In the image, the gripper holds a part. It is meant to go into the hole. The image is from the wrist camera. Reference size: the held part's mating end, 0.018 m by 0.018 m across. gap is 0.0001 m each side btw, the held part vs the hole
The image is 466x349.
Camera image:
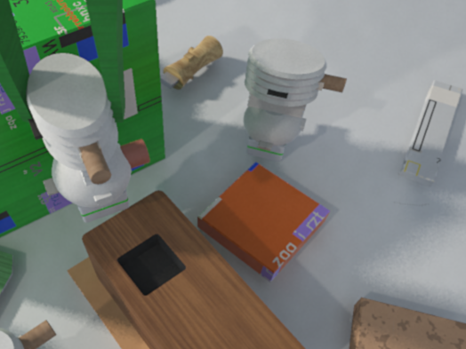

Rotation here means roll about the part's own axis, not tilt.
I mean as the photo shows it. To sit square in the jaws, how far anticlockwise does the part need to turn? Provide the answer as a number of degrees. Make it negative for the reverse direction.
-24
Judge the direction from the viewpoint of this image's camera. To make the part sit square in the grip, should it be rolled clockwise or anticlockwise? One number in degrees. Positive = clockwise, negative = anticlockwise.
24
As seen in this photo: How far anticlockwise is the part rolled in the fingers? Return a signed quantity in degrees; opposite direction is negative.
24
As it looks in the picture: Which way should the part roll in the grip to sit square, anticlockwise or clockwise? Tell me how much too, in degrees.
clockwise, 24°
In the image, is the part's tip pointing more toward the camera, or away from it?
away
